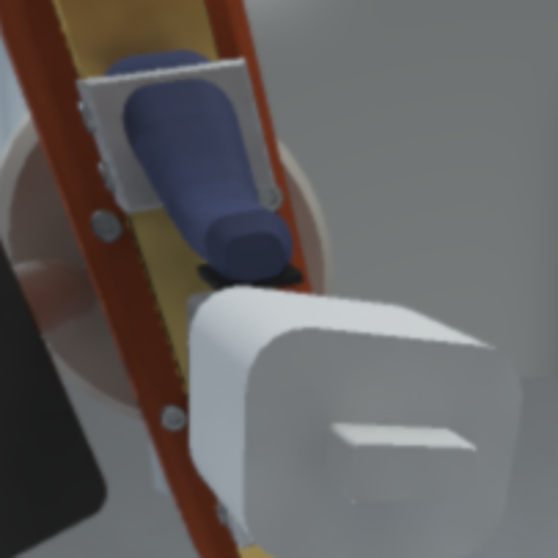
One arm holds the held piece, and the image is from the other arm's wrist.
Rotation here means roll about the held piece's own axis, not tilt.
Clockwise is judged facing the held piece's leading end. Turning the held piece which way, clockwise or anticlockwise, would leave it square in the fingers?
Anticlockwise

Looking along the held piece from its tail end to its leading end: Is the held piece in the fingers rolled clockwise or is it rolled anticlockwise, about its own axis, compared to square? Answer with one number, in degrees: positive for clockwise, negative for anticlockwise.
-18

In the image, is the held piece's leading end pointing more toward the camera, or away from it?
Toward

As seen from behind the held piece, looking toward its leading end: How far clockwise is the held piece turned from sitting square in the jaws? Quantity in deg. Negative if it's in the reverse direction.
-18
